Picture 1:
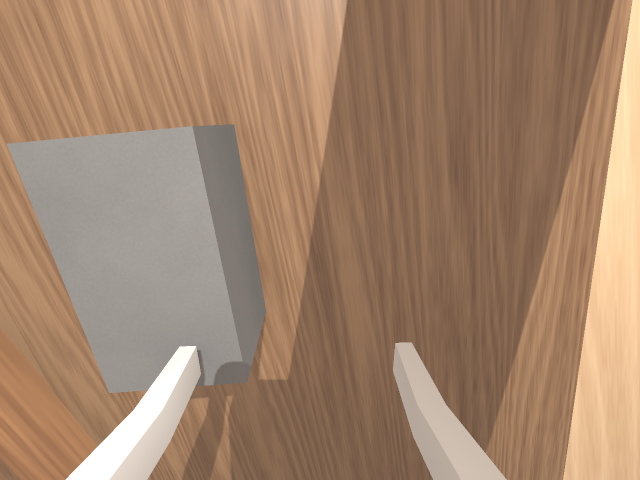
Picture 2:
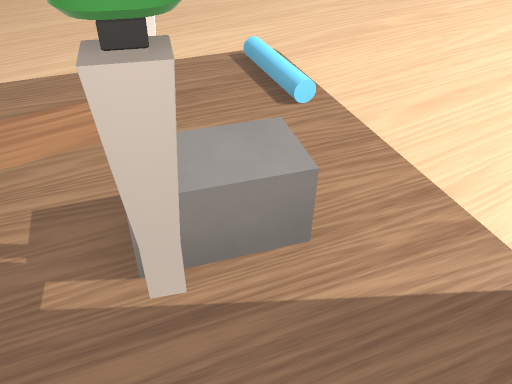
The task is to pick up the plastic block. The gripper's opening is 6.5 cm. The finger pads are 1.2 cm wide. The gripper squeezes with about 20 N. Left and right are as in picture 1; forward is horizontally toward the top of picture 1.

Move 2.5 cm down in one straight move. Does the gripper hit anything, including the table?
Yes.

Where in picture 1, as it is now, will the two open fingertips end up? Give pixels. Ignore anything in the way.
(219, 317) and (380, 314)

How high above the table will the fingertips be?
2.7 cm
